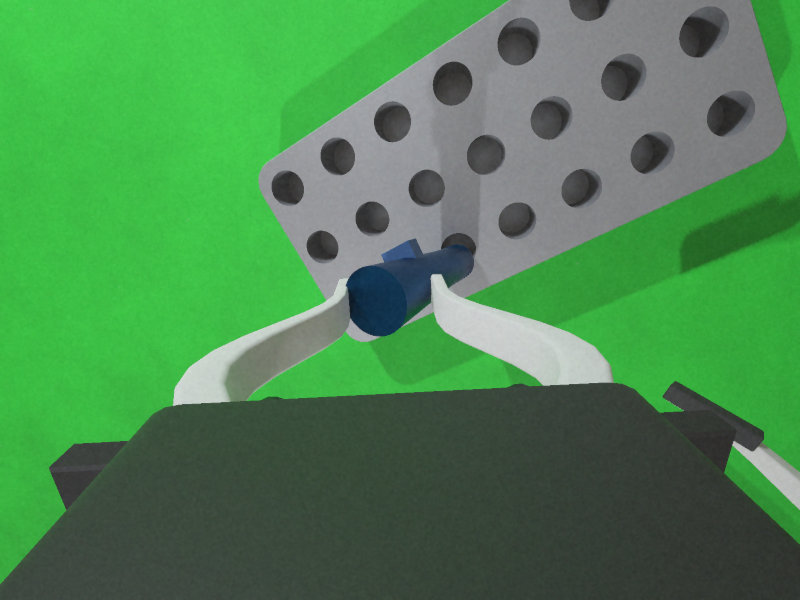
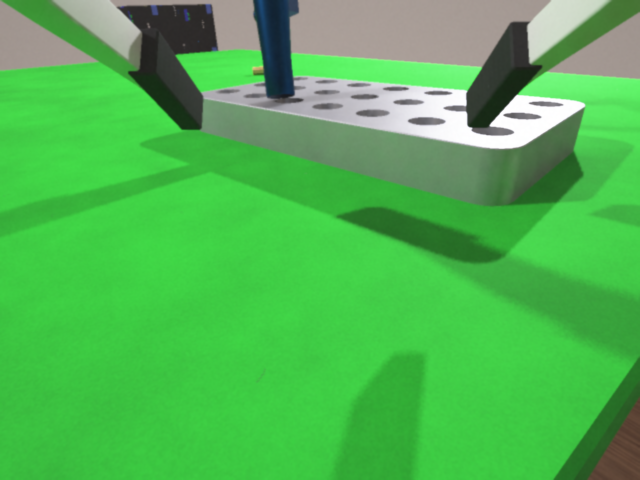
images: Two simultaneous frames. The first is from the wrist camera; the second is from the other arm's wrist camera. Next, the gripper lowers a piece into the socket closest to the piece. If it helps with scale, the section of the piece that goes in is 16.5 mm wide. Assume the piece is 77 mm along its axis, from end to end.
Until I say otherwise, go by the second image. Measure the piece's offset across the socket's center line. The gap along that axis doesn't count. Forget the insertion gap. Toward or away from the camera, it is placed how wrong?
Too much toward the camera
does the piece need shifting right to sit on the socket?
yes
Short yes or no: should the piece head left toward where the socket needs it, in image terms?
No
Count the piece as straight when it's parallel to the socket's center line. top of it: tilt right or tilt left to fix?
right
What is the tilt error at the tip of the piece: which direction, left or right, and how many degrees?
Right, 2°
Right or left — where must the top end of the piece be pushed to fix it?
It must be pushed to the right.
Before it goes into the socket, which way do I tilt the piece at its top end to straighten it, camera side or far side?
Camera side
